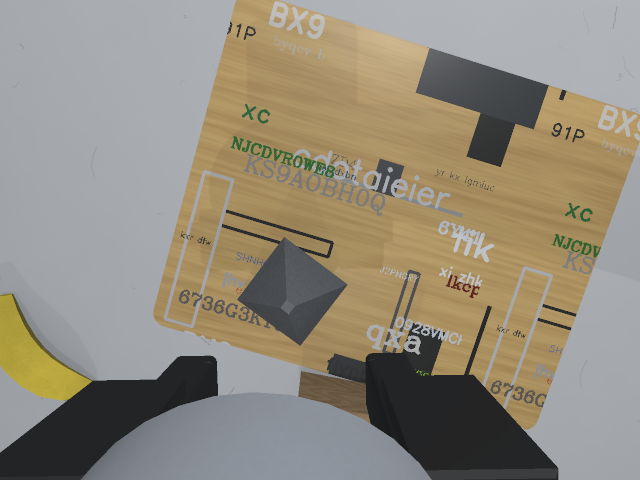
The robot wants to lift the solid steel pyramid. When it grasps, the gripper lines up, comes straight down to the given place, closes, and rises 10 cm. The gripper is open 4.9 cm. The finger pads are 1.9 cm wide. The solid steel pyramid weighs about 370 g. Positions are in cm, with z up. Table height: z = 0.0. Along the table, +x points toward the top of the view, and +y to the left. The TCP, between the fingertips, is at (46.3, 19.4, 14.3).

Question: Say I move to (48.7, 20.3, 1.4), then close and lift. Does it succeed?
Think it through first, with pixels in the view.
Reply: Open fingertips: (254, 257) and (328, 256)
Their height above the table: 1.4 cm
Way in: clear.
The fingers overlap it by 1.1 cm from their tips.
They meet a corner or a slope.
That's too steep for friction to hold.
Answer: No
